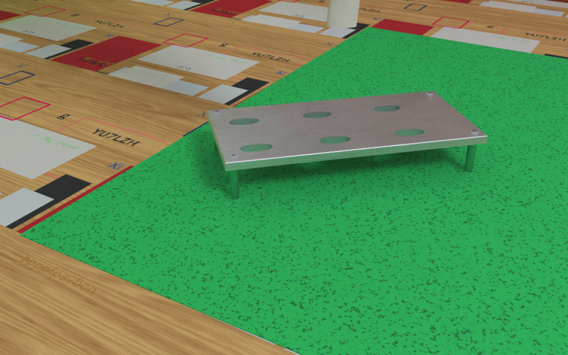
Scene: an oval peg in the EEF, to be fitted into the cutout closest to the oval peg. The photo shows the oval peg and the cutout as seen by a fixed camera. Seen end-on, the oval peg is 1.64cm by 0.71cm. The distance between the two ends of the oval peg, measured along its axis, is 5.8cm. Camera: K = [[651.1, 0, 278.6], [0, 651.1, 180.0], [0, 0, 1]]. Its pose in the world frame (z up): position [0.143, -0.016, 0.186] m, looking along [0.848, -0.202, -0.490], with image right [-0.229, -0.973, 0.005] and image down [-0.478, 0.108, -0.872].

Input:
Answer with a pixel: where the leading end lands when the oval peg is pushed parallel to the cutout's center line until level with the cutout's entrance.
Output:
(335, 138)
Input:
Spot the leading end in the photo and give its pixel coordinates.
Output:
(341, 25)
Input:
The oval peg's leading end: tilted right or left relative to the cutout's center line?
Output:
left
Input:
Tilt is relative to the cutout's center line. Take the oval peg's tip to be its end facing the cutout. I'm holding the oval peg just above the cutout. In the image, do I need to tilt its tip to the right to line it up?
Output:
Yes
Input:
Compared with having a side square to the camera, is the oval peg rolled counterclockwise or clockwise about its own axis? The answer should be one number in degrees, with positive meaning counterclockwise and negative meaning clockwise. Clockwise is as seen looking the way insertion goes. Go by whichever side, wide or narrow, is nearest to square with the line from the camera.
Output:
20
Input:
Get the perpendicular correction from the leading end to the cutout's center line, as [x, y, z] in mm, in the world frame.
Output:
[-1.0, 0.7, 0.0]
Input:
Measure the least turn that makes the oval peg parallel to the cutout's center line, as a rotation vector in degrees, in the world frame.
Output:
[-4, 1, 0]
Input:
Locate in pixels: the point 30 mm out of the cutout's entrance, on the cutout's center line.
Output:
(337, 90)
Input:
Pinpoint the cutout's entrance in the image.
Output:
(334, 139)
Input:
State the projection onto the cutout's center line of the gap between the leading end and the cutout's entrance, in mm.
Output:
65
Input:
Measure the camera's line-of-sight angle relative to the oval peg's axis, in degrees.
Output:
75
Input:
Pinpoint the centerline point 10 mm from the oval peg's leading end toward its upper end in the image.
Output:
(343, 6)
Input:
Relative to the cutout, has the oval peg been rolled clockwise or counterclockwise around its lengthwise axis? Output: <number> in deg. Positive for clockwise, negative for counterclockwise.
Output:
0
